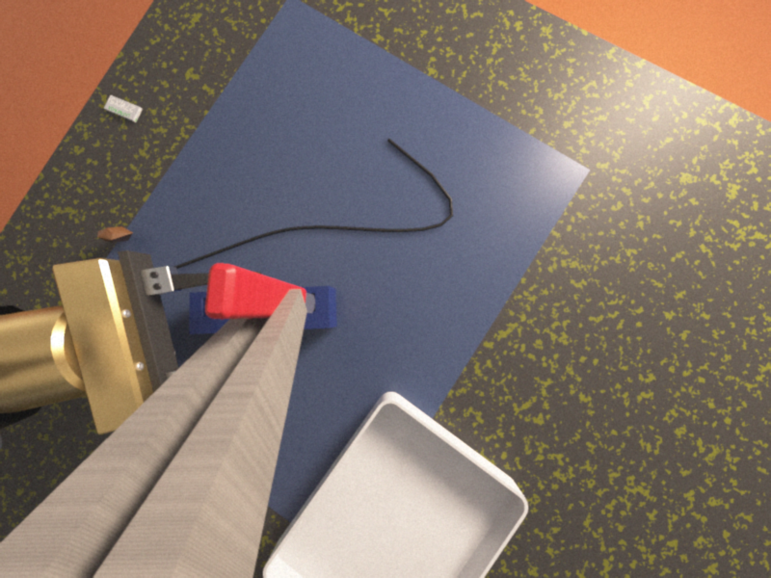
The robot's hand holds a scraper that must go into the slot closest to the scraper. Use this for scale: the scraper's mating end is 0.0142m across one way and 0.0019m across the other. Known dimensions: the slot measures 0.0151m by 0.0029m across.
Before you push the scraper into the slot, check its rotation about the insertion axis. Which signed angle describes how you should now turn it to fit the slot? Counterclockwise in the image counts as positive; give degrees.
+6°

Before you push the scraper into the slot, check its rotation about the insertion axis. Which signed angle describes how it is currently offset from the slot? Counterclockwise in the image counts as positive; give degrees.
-6°

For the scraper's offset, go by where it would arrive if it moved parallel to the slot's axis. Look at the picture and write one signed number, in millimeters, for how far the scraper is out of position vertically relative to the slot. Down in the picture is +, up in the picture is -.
+1 mm

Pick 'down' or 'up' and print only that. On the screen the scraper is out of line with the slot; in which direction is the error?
down

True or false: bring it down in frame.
False

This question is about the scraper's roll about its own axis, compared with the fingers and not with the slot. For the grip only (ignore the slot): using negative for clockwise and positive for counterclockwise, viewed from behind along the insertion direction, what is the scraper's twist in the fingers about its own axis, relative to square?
-6°

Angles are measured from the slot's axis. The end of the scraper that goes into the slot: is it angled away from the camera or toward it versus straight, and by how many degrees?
Away from the camera, 3°

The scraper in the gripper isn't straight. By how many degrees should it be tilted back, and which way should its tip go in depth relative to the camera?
3°, tip toward the camera

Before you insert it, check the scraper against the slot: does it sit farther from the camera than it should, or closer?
Closer

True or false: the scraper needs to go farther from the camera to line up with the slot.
True
